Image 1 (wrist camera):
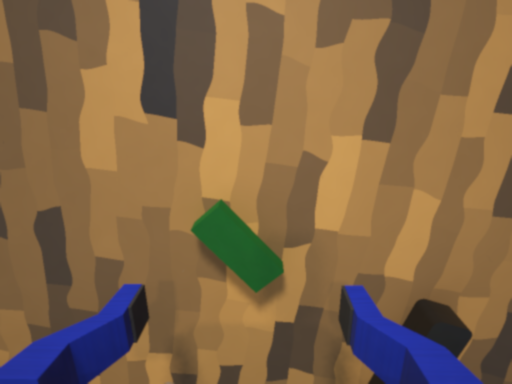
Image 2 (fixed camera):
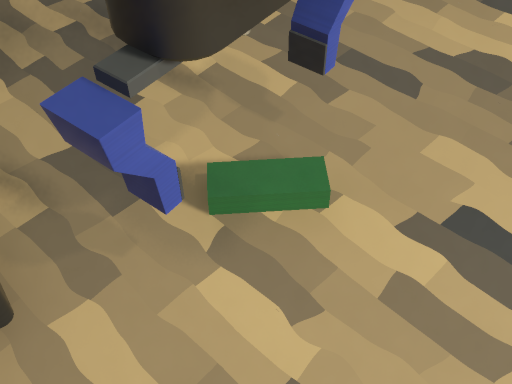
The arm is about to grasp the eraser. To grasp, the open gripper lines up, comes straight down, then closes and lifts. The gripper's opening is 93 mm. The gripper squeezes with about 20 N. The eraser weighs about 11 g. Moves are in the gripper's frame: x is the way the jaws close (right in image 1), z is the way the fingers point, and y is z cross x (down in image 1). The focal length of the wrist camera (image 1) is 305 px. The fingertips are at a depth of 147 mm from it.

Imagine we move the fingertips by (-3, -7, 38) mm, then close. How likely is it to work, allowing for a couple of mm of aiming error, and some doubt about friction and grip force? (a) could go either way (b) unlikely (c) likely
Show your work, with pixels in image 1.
Open fingertips: (164, 249) and (320, 250)
Their height above the table: 4 mm
Way in: clear.
The fingers overlap it by 8 mm from their tips.
Width at the pads: 32 mm
Once gripped, the pads press on it head-on.
Weight: about 11 g
Center of mass: (238, 246), 4 mm horizontally from the middle of where it's gripped
The pads can hold that.
Answer: c

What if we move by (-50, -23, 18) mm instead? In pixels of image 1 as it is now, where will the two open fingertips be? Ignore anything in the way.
(59, 241) and (236, 241)

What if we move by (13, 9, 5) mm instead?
(177, 310) and (361, 312)

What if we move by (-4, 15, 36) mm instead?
(165, 282) and (317, 283)

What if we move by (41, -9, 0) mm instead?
(231, 285) and (430, 287)
